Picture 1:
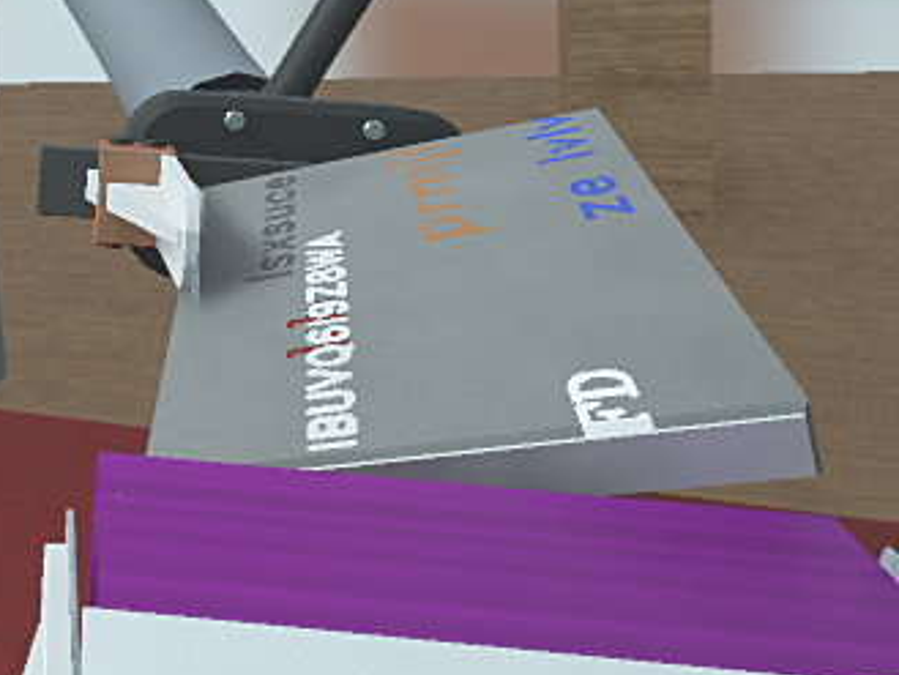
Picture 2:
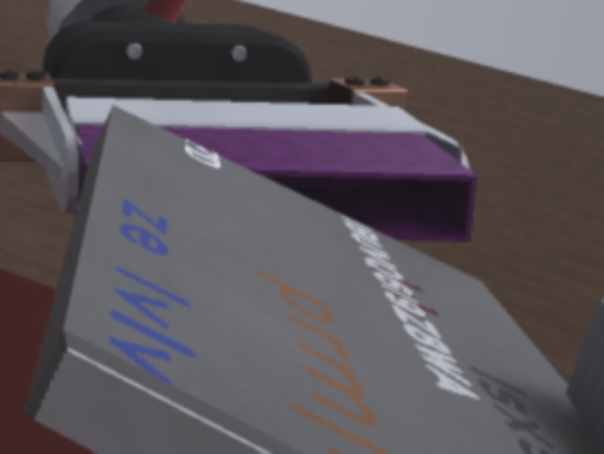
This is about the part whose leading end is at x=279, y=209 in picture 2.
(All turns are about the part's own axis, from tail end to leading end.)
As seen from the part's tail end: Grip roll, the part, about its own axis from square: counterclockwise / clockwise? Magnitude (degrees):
Clockwise, 22.0°
